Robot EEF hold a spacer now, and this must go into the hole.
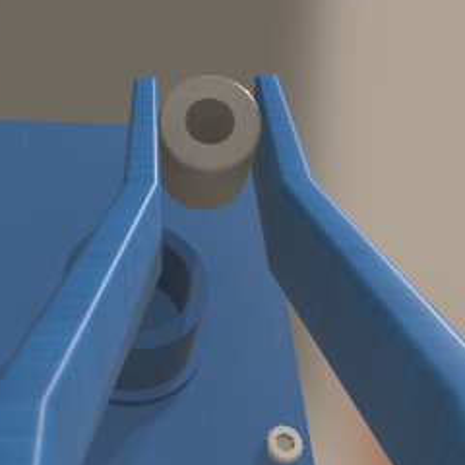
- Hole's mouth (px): (136, 281)
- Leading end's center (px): (202, 166)
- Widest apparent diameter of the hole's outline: 111 px
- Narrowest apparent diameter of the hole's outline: 95 px
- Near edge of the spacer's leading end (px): (196, 209)
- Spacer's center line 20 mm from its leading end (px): (208, 130)
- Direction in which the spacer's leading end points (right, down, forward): [0.03, 0.40, 0.91]
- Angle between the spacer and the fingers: 59°
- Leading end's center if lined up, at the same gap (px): (138, 266)
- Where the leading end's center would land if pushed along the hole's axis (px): (199, 181)
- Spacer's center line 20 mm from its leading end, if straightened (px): (217, 98)
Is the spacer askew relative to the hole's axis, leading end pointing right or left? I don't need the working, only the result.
Right
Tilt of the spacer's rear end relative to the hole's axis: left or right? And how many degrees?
Left, 2°
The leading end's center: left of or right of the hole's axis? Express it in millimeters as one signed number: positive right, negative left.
9
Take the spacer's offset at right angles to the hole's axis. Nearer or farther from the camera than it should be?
farther
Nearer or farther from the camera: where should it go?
nearer
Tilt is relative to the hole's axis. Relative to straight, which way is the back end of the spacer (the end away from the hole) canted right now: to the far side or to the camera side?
Camera side
